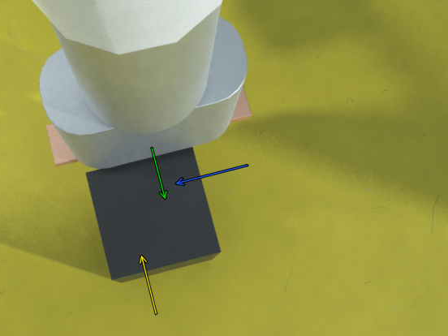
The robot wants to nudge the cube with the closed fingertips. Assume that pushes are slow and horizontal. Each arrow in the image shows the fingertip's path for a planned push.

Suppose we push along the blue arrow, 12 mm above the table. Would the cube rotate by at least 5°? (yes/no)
yes
